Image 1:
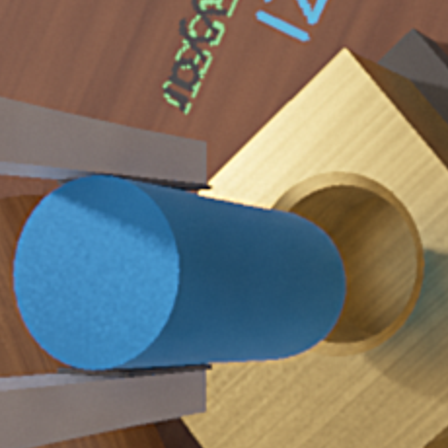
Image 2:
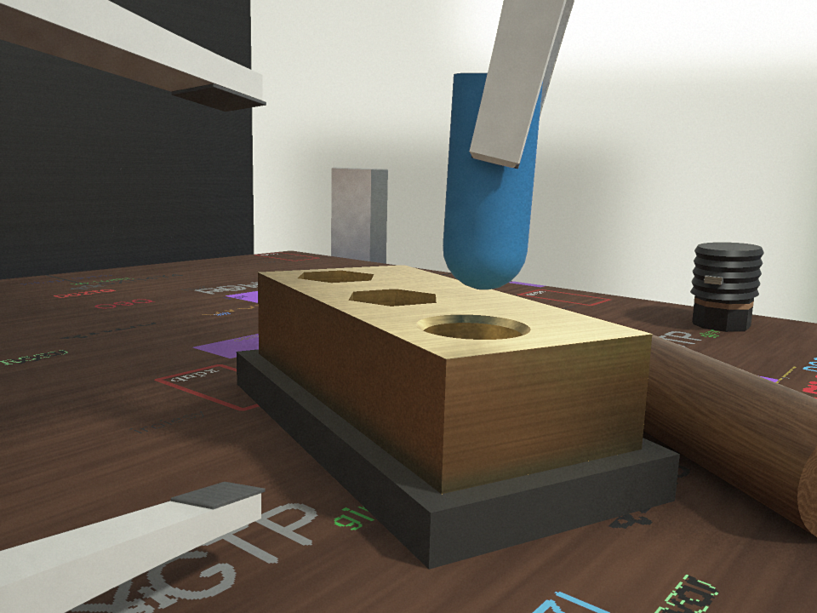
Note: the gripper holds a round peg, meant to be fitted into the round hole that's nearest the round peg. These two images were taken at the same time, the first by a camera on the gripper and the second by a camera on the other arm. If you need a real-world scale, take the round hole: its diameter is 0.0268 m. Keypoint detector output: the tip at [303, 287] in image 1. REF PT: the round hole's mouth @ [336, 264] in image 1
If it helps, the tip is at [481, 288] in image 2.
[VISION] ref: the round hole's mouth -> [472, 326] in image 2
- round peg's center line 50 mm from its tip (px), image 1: [119, 274]
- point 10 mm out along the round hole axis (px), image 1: [312, 263]
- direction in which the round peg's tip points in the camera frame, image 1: [0.33, 0.03, 0.94]
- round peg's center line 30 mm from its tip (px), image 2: [490, 176]
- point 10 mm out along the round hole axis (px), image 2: [474, 289]
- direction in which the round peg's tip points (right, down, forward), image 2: [-0.05, 0.97, 0.24]
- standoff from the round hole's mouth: 9.8 mm
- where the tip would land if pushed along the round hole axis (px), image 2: [480, 323]
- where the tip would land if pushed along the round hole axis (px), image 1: [328, 287]
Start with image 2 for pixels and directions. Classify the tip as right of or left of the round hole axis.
right
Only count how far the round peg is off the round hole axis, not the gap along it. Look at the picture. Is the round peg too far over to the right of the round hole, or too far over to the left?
right
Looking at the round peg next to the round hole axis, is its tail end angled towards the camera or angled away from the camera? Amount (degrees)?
towards, 2°
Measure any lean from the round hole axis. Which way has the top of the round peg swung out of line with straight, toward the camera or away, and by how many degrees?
Toward the camera, 2°
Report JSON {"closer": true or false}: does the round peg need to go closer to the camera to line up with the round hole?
{"closer": true}
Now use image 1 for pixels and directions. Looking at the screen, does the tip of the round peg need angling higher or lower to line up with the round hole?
Higher
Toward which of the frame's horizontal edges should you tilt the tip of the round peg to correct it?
Toward the top edge
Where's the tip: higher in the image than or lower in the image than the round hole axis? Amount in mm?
lower, 3.9 mm
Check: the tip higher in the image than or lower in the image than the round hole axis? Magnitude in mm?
lower, 3.9 mm
